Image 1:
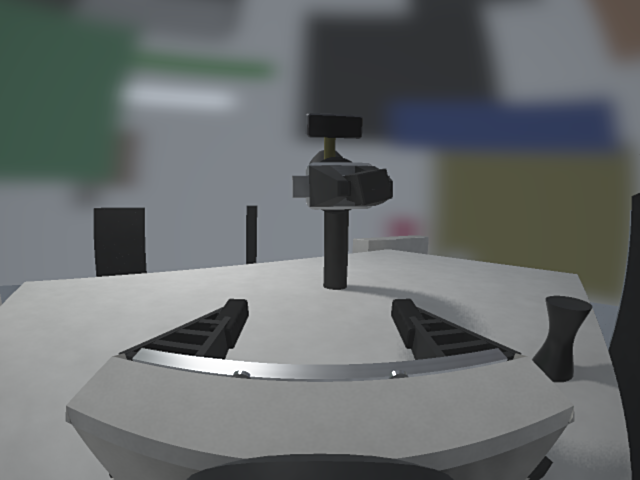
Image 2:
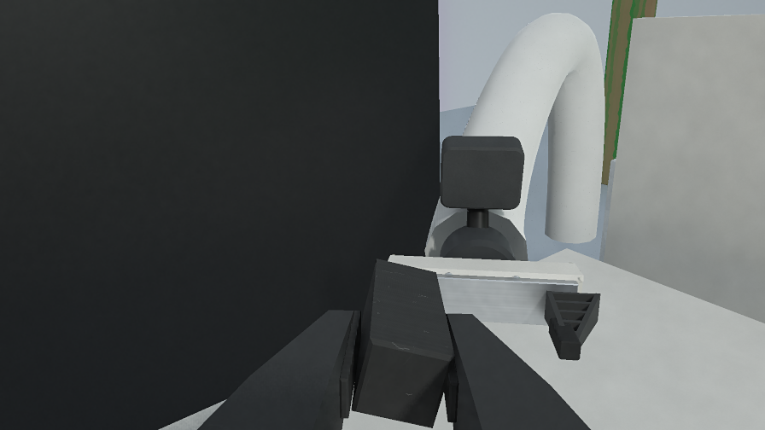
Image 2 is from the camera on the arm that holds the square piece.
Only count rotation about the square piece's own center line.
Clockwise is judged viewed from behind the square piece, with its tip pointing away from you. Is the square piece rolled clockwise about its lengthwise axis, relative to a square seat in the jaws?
Yes
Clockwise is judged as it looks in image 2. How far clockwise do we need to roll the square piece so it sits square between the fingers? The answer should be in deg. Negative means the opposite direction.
-12.7
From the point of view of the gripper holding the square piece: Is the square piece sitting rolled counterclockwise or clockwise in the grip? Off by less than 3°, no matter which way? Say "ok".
Clockwise
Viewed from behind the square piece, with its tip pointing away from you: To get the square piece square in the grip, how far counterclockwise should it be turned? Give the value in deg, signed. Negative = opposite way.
12.7
